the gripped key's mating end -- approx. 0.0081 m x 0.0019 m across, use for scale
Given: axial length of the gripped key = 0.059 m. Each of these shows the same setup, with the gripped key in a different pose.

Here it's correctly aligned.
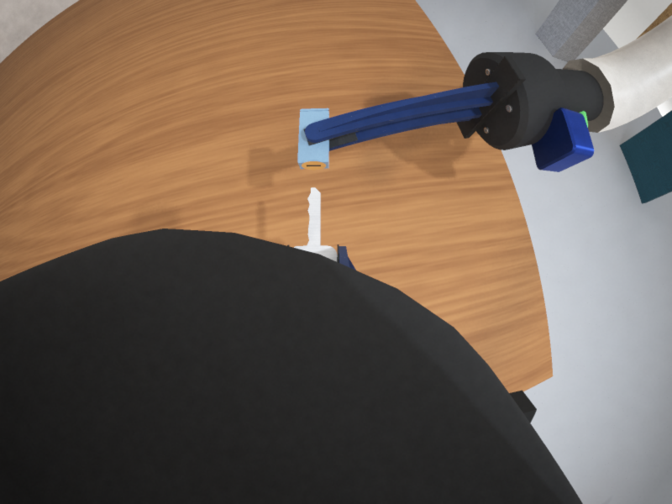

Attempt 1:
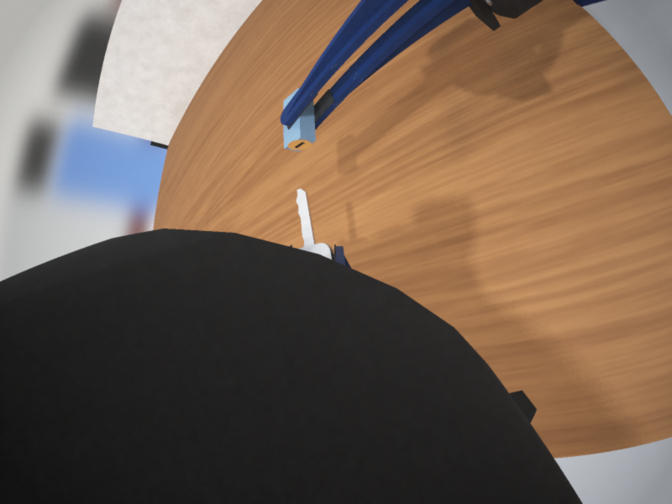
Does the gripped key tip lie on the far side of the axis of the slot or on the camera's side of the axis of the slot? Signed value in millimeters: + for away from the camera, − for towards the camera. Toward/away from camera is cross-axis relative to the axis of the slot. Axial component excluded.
0.6
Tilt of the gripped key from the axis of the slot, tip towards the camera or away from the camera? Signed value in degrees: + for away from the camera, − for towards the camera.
1
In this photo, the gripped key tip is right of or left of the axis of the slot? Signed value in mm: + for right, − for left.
-1.2
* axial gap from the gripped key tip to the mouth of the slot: 27.8 mm

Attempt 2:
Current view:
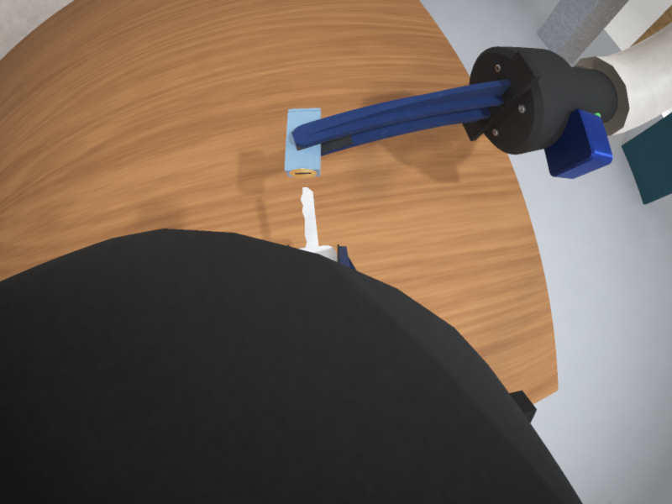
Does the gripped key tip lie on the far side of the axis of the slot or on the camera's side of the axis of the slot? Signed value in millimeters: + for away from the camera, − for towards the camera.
12.4
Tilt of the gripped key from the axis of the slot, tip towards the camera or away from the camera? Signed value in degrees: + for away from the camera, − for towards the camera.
-7
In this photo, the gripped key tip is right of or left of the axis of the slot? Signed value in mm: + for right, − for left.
1.1
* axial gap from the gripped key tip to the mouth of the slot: 4.0 mm

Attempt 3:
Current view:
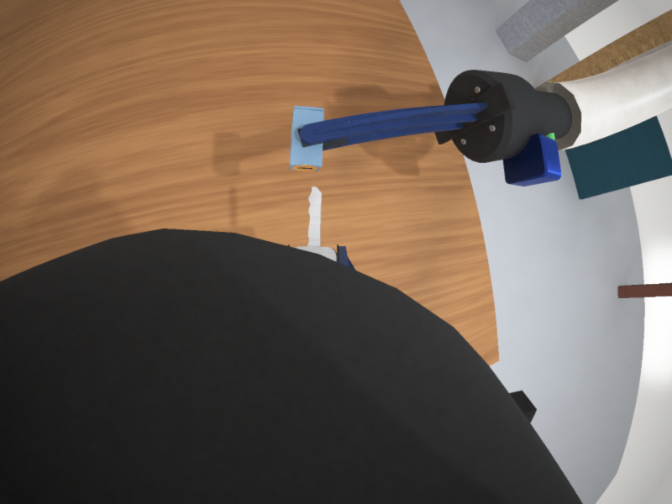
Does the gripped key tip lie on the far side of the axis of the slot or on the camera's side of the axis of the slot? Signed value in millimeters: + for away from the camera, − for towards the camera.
0.4
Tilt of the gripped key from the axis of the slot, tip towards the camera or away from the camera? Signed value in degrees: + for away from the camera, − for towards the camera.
0
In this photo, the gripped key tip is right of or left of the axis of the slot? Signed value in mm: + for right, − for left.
5.5
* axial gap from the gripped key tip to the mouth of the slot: 10.8 mm

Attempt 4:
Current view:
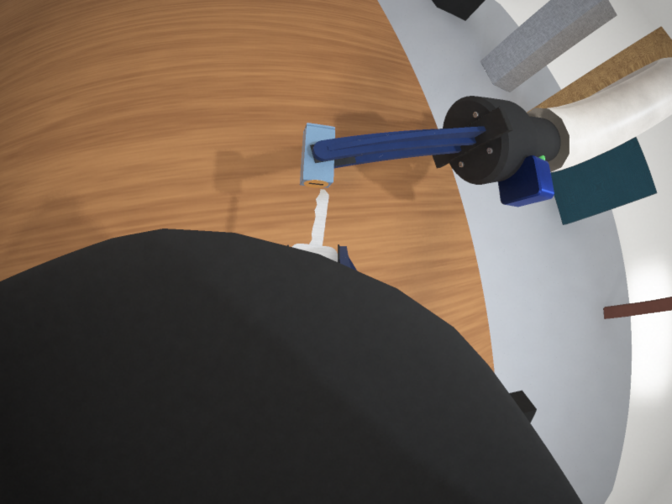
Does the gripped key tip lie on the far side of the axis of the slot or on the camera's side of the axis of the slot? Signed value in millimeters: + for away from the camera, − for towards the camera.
3.5
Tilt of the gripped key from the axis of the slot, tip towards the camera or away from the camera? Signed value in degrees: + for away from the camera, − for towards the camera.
4
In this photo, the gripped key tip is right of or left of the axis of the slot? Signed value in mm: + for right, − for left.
3.8
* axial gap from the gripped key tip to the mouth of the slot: 2.4 mm

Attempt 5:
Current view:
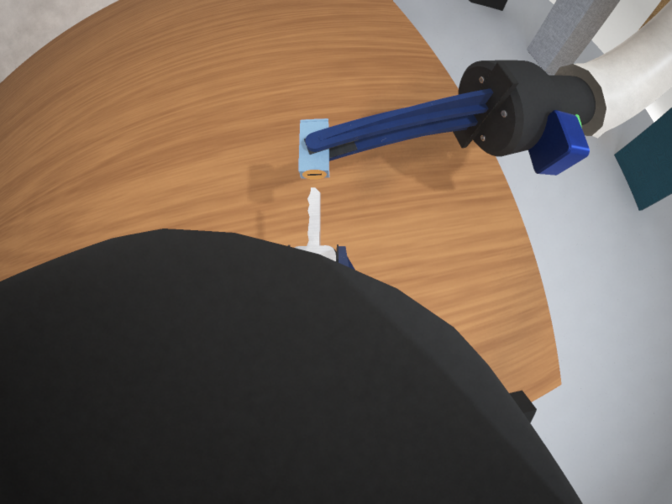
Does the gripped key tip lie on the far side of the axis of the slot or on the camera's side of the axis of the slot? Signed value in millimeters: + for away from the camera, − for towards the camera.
-1.6
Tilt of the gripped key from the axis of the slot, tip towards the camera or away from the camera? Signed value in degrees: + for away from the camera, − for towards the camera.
-5
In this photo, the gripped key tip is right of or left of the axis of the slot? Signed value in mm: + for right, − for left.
-0.6
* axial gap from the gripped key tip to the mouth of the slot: 9.2 mm

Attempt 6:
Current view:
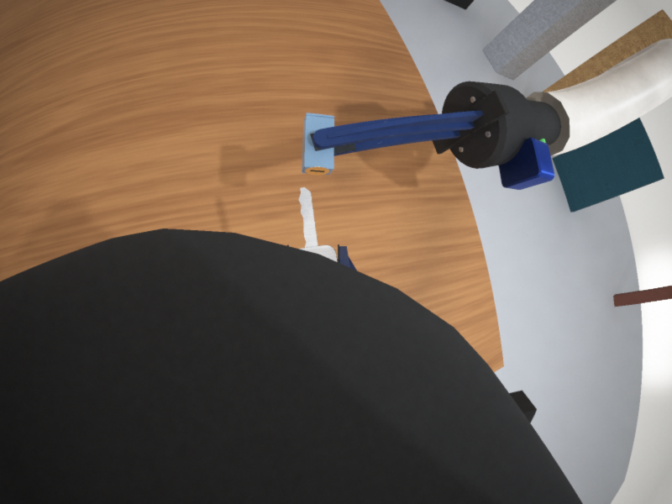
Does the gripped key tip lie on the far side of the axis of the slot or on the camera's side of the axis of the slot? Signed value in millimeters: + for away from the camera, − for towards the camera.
-7.6
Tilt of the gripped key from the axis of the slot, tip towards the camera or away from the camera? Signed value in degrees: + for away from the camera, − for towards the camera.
-7
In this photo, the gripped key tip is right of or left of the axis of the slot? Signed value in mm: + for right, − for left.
-8.1
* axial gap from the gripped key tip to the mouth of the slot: 12.7 mm

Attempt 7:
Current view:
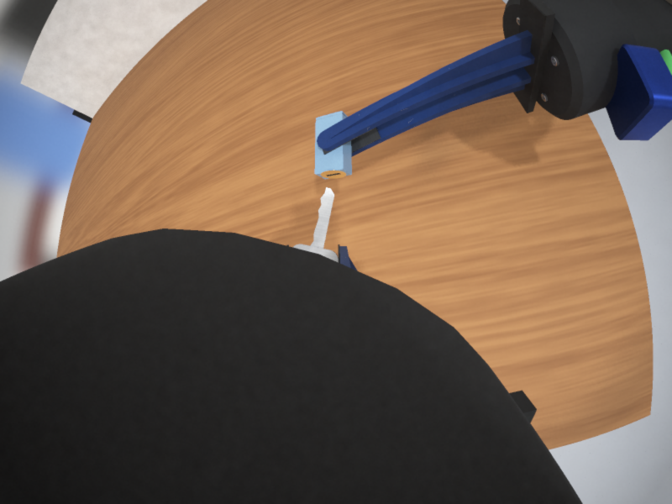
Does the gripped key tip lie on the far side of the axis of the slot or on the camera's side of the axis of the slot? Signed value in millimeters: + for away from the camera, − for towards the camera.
1.2
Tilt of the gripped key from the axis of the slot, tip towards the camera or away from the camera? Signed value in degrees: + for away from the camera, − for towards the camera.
-7
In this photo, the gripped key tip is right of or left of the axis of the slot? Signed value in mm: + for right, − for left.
-2.8
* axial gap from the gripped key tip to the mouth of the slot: 7.6 mm
